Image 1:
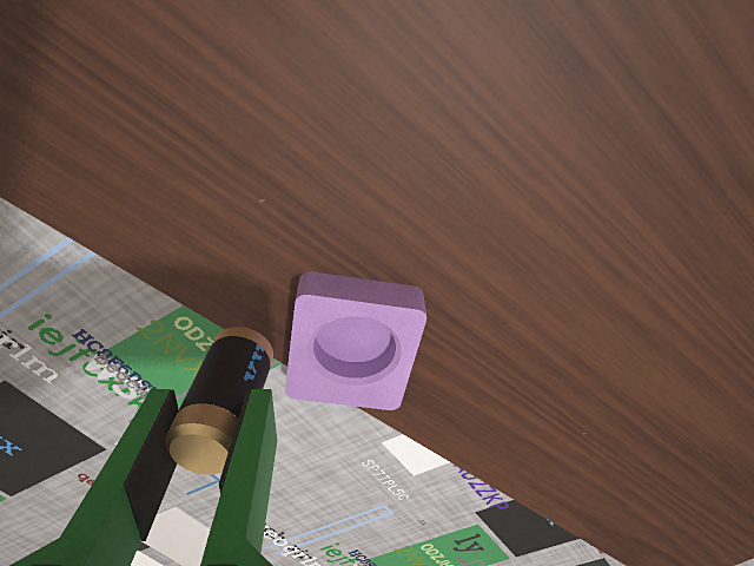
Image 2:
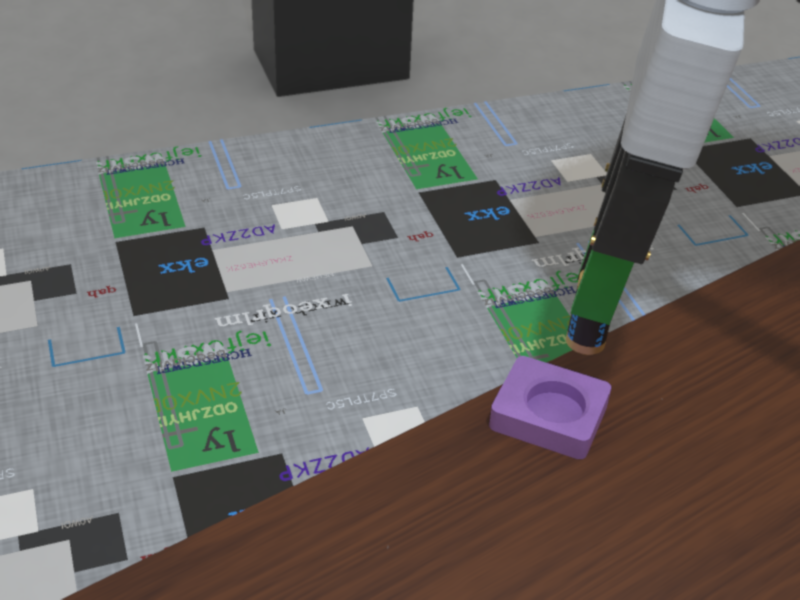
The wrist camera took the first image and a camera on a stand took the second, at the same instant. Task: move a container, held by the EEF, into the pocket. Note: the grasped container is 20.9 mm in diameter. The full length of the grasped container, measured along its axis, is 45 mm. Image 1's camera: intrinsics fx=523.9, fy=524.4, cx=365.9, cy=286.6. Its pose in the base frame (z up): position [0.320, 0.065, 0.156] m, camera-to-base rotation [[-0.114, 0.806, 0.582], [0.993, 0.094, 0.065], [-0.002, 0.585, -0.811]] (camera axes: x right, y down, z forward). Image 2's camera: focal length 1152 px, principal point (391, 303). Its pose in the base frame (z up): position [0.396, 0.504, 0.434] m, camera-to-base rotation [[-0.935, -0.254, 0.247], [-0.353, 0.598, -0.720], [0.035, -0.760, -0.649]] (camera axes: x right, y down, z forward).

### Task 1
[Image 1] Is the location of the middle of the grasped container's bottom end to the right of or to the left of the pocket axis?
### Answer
Left
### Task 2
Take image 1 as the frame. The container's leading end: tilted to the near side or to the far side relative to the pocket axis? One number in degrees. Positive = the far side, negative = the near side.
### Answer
0.9
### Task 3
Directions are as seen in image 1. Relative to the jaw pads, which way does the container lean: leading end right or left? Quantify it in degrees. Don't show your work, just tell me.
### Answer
4.7° right
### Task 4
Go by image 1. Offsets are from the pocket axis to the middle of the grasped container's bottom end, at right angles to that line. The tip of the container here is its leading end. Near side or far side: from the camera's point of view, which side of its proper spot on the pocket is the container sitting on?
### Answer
Near side
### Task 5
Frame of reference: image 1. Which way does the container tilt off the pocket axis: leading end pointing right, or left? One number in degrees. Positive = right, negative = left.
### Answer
4.8
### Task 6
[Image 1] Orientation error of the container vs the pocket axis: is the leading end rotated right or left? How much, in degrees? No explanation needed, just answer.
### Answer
4.8° right
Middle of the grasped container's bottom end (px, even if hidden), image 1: (244, 347)
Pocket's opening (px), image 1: (354, 352)
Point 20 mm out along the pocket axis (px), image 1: (353, 393)
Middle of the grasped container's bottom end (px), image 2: (584, 344)
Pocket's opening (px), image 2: (556, 398)
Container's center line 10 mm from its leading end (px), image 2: (588, 330)
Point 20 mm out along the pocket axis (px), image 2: (561, 370)
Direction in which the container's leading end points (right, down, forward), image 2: [-0.08, 0.80, 0.59]
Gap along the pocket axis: 6.9 mm
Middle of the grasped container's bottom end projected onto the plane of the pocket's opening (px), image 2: (582, 354)
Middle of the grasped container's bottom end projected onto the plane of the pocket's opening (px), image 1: (248, 333)
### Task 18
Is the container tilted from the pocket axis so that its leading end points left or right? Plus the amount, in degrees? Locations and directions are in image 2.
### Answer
1.7° left
